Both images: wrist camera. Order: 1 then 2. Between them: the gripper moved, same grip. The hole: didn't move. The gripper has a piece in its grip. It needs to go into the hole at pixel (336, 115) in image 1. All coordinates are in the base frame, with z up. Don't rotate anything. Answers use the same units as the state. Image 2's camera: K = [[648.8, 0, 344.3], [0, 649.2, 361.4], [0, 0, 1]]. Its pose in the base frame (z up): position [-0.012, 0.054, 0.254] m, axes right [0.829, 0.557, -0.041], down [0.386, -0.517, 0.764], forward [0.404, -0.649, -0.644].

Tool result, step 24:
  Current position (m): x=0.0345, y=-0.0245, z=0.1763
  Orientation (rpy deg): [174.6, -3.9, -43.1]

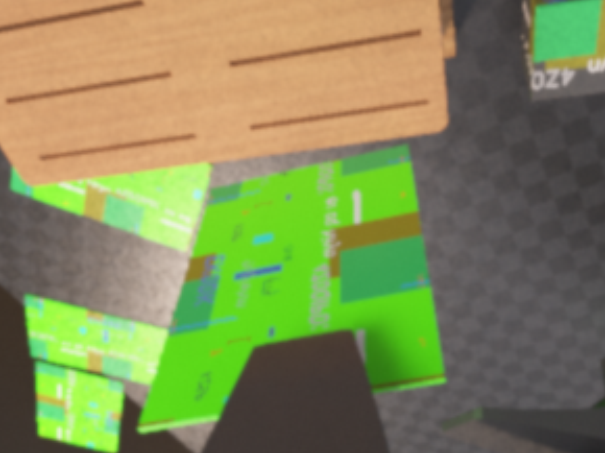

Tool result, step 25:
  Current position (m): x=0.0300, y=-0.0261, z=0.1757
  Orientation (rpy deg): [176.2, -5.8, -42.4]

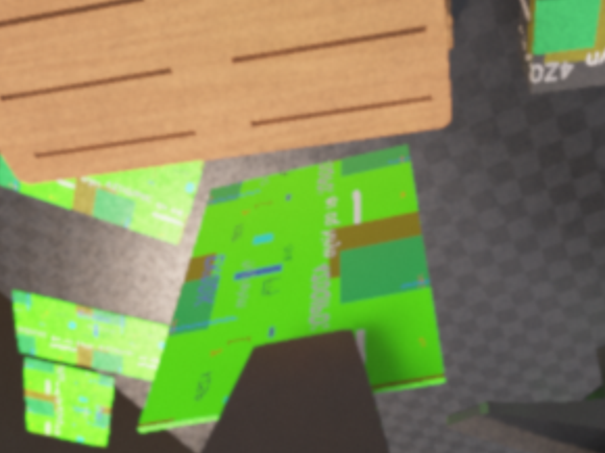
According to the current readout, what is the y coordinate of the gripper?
-0.0261
